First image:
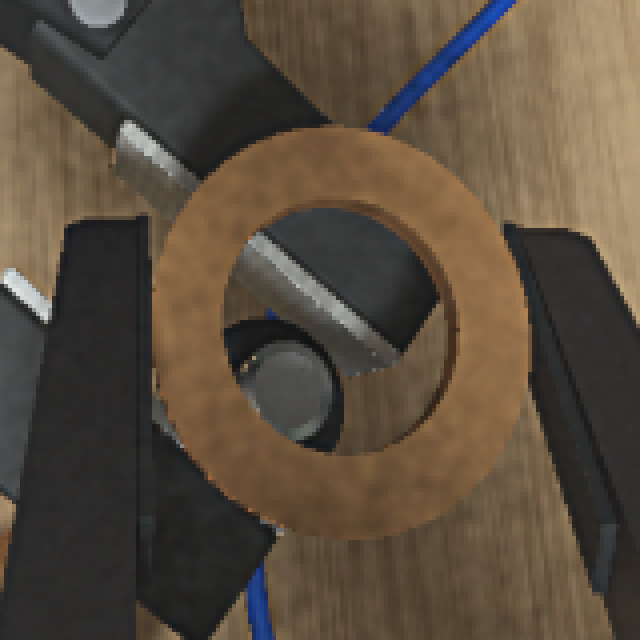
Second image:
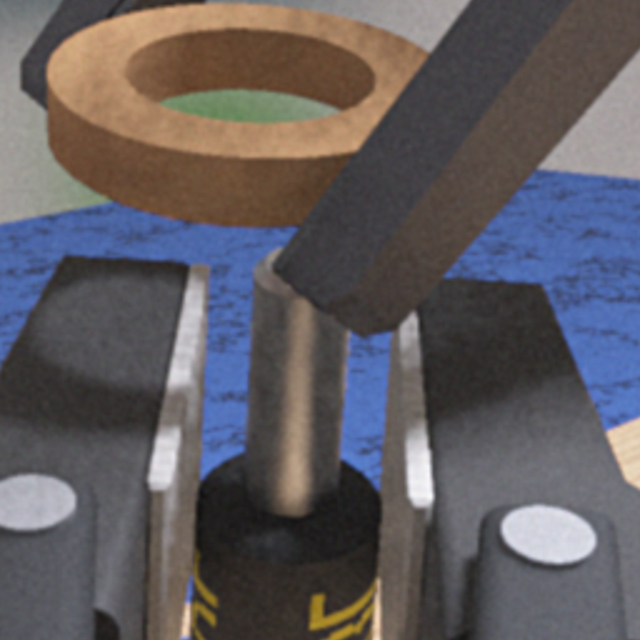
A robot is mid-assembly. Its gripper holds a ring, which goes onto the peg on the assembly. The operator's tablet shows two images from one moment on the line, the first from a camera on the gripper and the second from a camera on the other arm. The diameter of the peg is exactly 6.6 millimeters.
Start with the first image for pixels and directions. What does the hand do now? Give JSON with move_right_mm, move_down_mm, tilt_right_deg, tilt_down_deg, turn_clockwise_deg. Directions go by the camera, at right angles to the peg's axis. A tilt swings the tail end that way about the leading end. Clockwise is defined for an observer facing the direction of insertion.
{"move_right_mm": -2.3, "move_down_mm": 3.4, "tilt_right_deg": 0, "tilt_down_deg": 0, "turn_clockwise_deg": 0}
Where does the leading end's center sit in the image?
x=332, y=328
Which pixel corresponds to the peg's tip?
x=288, y=389
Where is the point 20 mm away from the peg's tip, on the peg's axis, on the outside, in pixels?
x=320, y=371
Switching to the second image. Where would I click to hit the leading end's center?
x=247, y=138
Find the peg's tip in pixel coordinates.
x=304, y=263
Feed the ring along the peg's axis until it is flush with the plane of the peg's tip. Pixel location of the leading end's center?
x=241, y=262
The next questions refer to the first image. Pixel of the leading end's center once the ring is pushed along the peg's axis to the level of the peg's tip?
x=317, y=338
